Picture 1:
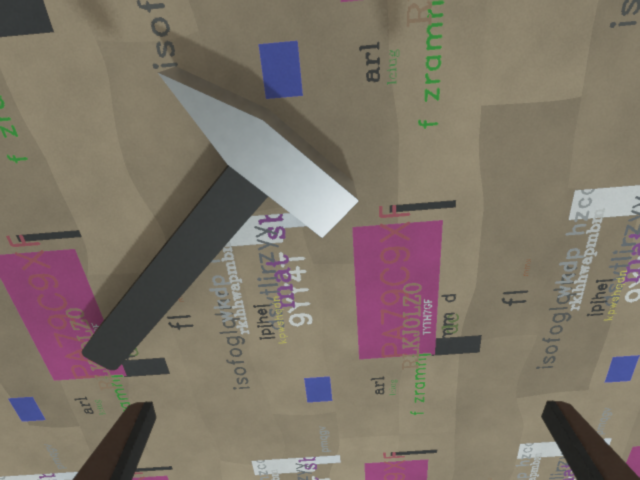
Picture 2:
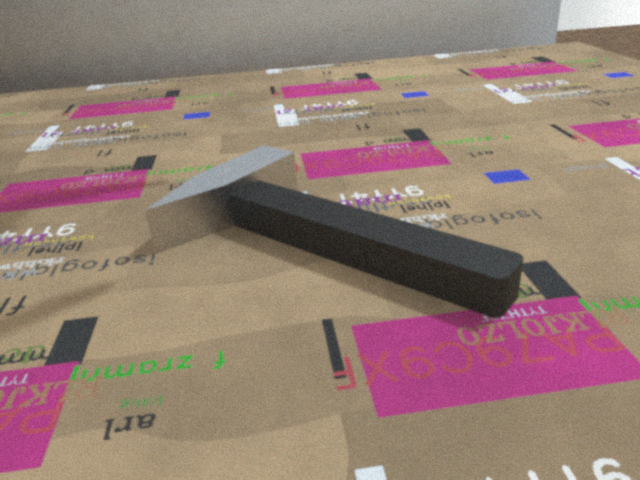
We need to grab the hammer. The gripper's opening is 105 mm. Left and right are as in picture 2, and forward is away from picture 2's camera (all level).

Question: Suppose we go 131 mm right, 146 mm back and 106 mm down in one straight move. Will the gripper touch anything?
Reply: No.
